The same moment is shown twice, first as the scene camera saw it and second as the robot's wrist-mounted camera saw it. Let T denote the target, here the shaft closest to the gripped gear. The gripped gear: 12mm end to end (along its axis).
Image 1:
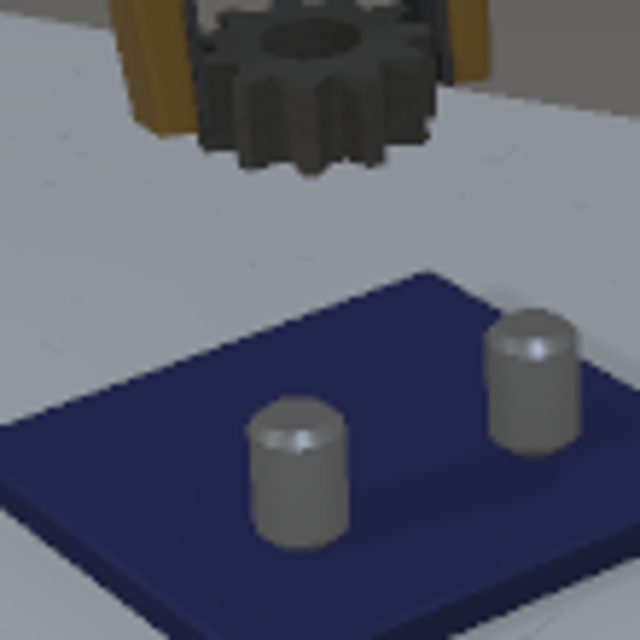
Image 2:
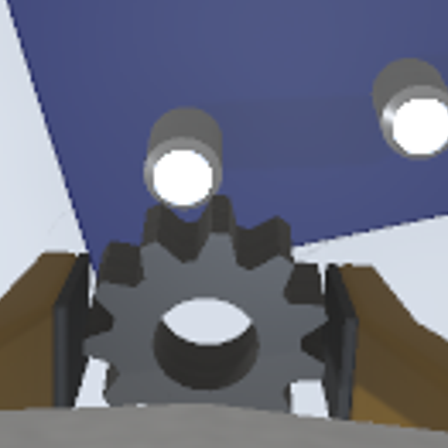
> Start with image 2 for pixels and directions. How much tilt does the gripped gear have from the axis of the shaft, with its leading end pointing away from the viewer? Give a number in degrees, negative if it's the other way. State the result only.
0

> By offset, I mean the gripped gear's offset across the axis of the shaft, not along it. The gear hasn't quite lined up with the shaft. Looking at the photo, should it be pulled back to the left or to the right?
It should be pulled back to the left.

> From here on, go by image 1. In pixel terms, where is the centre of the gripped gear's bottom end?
(315, 125)

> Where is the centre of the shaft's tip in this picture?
(295, 414)

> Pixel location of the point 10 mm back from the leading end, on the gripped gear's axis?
(311, 50)

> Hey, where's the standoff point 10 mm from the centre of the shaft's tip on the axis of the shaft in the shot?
(291, 347)

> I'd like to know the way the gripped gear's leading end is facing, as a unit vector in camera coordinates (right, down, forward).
[0.04, 0.83, 0.55]

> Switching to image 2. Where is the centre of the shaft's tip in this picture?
(182, 178)

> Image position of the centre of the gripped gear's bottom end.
(207, 301)

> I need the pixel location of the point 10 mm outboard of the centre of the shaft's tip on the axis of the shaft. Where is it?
(179, 203)

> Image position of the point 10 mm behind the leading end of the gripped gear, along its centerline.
(206, 339)

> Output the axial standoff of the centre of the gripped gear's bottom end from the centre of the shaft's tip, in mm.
40 mm

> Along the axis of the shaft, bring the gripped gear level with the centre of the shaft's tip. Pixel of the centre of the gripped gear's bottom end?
(212, 180)

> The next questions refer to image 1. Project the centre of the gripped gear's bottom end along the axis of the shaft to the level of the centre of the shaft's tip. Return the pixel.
(331, 408)

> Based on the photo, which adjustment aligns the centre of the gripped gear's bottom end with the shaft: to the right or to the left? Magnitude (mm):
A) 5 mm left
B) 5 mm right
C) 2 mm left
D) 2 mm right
A

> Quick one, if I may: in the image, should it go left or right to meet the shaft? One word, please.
left
